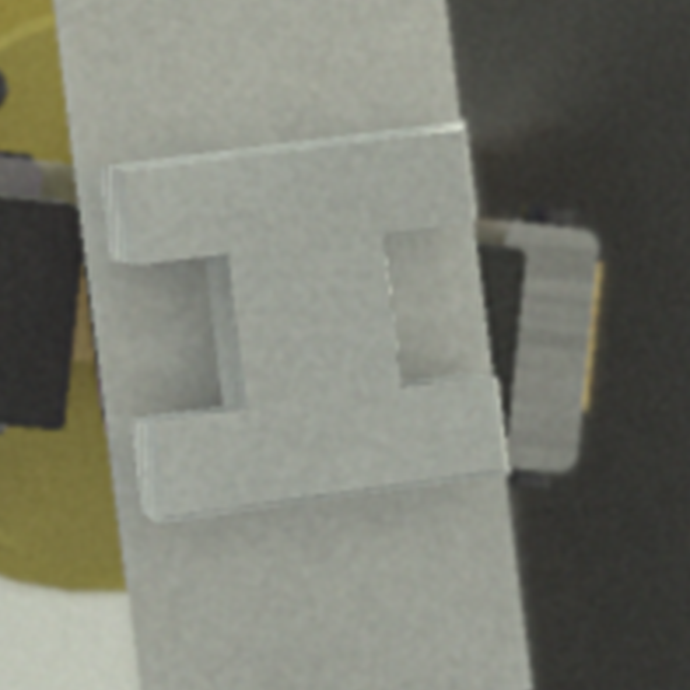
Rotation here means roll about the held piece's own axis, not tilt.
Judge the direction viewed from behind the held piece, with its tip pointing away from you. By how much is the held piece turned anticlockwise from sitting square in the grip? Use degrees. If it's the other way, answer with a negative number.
-13.1
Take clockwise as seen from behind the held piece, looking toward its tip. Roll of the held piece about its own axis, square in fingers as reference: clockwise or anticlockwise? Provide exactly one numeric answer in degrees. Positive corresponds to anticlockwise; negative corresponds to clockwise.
-13.1
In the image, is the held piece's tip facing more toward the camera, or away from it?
toward
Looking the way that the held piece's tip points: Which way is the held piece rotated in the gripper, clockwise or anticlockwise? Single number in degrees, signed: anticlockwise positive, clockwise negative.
-13.1
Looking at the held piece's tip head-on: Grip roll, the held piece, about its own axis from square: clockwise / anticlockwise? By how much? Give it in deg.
anticlockwise, 13.1 degrees
